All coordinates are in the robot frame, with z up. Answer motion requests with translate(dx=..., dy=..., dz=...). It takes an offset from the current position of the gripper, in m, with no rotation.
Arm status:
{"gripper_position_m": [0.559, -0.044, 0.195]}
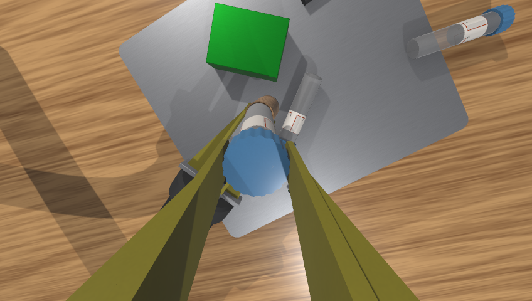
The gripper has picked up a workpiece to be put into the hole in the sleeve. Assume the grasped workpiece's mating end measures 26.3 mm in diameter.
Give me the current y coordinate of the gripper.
-0.044
